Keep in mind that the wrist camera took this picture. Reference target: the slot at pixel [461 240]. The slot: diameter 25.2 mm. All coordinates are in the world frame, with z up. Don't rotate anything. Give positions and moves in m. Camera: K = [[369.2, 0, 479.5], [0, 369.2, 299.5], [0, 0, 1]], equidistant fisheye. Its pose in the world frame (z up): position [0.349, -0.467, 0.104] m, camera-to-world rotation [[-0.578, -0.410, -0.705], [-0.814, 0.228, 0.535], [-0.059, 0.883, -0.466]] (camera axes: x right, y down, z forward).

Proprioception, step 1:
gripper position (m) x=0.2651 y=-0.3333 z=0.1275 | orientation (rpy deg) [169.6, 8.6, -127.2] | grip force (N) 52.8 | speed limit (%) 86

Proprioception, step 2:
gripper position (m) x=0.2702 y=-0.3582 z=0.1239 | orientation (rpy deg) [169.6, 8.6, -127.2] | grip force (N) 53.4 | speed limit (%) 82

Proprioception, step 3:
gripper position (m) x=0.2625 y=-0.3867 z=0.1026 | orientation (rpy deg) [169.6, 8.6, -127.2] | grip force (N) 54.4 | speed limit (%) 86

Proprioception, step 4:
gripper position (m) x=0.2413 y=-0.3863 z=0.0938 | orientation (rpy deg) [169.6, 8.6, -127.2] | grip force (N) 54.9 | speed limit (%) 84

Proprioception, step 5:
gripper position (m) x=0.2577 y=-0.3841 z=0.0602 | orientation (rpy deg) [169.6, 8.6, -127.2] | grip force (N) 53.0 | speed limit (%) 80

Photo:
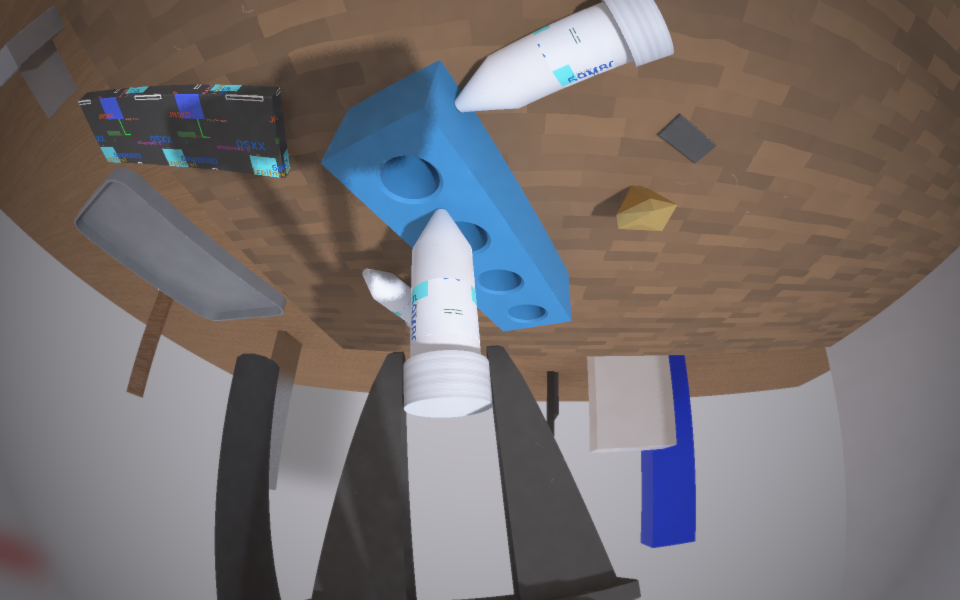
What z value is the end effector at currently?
0.0602 m
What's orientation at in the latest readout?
[169.6, 8.6, -127.2]
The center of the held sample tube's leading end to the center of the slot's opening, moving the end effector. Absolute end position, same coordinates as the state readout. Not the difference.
x=0.2361 y=-0.3788 z=0.0588
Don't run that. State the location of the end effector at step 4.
x=0.2413 y=-0.3863 z=0.0938
